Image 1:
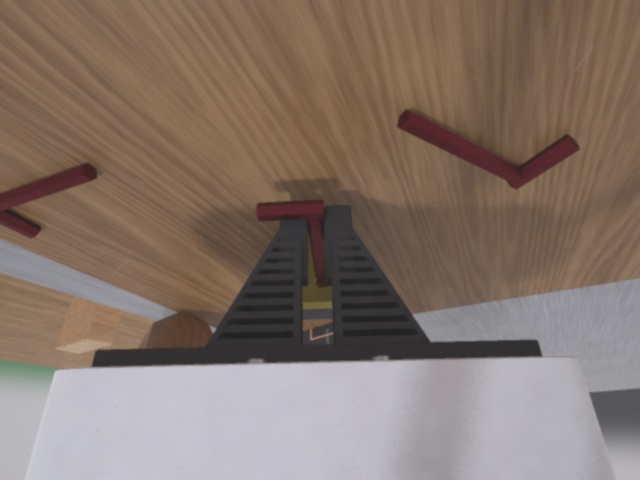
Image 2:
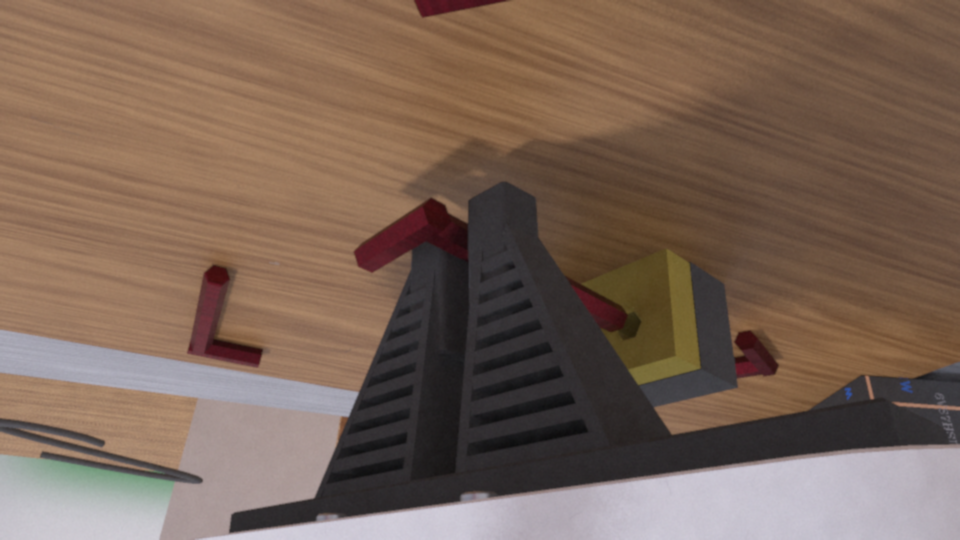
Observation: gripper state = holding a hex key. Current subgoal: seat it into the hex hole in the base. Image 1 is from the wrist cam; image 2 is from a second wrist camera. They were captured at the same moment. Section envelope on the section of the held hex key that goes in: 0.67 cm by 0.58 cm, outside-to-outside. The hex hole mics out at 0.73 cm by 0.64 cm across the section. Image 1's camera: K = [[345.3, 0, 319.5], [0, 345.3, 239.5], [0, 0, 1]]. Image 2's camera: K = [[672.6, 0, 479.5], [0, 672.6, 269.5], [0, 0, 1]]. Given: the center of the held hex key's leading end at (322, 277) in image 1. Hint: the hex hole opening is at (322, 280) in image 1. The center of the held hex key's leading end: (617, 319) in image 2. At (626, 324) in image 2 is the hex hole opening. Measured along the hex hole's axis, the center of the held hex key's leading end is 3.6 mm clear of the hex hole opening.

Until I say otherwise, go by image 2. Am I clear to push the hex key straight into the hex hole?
Yes. It's lined up and straight, so guide it straight in.
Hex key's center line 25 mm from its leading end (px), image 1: (319, 252)
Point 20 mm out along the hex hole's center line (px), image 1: (320, 261)
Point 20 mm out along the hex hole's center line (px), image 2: (569, 295)
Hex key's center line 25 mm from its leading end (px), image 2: (541, 281)
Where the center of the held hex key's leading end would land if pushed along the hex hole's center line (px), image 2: (627, 324)
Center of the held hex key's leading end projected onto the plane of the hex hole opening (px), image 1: (322, 280)
